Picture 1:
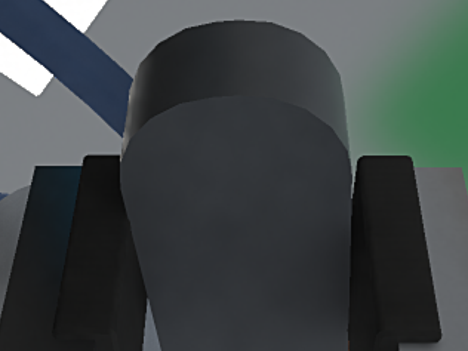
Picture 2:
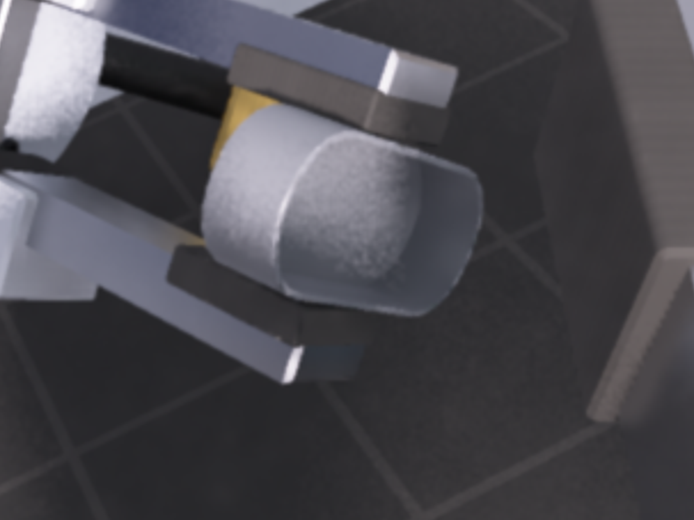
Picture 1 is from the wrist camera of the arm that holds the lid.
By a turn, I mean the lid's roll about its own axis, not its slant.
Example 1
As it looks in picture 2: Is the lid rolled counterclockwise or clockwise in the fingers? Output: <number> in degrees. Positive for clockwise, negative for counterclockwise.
4.5

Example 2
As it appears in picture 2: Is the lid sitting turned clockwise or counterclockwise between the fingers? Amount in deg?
Clockwise, 4.5°

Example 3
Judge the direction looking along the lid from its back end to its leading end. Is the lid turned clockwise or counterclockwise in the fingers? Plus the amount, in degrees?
Counterclockwise, 4.5°

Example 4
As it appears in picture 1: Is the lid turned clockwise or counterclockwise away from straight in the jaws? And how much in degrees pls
Counterclockwise, 4.5°
